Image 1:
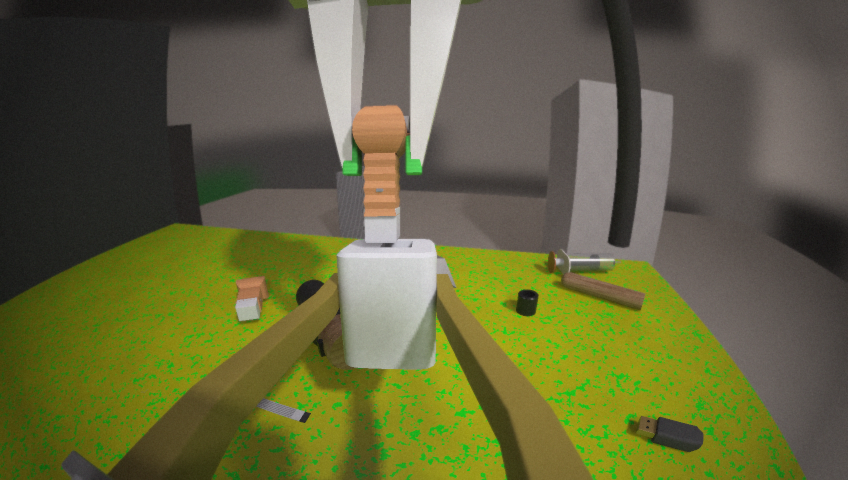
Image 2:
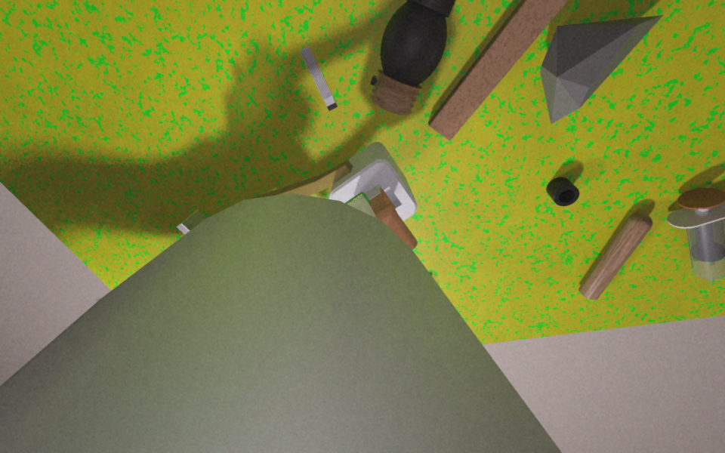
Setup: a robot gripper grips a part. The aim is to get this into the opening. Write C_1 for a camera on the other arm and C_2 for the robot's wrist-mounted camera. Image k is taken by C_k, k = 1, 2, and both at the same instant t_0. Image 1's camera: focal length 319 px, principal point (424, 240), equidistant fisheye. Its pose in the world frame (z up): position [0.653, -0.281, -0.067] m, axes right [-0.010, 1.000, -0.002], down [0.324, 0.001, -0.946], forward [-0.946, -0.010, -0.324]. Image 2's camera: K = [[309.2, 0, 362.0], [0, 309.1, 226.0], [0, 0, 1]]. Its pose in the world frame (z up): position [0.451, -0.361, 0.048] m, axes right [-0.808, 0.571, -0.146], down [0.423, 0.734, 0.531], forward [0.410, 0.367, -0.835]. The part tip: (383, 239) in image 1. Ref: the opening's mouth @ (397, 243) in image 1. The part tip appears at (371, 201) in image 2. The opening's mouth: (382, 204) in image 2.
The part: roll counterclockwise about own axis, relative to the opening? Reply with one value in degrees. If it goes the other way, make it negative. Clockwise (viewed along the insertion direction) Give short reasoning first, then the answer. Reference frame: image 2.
Across its tip, its midline runs from (359, 209) to (384, 192)
Matched to the opening, that would run from (359, 209) to (384, 192)
So it's rolled about 0°
Answer: 0
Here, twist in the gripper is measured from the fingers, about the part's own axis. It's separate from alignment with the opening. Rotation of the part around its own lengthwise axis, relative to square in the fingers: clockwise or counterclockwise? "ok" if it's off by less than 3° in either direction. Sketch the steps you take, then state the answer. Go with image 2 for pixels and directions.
Across its tip, its midline runs from (359, 209) to (384, 192)
Square in the fingers, that would run from (359, 209) to (384, 192)
So it's rolled about 0°
Answer: ok
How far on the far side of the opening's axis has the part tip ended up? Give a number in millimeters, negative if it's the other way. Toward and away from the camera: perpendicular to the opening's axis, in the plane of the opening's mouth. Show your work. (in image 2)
Image 2: tip at (371, 201), opening at (382, 204)
Image 1: tip at (383, 239), opening at (397, 243)
Let g be the gap along the axis, d the offset away from image 2's camera, and s the offset to the right in image 2
s ≈ -5.8 mm
In image 2 it looks -2.8 mm out along the axis: 0.38 g + 0.92 d + 0.04 s = -2.8
In image 1 it looks 1.9 mm out along the axis: 0.99 g - 0.08 d + 0.13 s = 1.9
Solving: g = 2.4 mm, d = -3.8 mm
Answer: -3.8
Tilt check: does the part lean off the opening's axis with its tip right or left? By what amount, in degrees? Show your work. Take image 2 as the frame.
Tip at (371, 201)
10 mm back along its center line: (372, 207)
If it were straight, that would be at (372, 207)
The difference has a component of 0.0 px right
At about 1.77 px/mm, that's 0.0 / 1.77 = 0.0 mm
Its back end leans asin(0.0 / 10) = 0° that way
Answer: 0°
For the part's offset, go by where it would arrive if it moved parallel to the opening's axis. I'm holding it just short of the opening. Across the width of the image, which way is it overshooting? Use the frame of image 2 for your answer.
To the left.
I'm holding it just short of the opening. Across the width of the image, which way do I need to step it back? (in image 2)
To the right.
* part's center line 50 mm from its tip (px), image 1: (383, 131)
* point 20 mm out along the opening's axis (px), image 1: (397, 201)
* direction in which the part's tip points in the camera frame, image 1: [0.00, 0.99, 0.14]
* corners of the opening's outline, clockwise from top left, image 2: (361, 204), (389, 186), (402, 204), (375, 221)
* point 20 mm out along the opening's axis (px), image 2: (384, 218)
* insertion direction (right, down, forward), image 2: [-0.01, -0.44, 0.90]
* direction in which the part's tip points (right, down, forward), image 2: [-0.01, -0.44, 0.90]
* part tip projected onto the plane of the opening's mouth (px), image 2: (371, 199)
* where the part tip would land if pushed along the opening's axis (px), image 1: (383, 244)
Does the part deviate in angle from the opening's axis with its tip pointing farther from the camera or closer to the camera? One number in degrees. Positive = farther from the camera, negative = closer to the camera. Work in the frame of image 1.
0
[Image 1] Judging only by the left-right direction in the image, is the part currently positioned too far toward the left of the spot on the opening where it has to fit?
Yes
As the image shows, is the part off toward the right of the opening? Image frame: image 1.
No
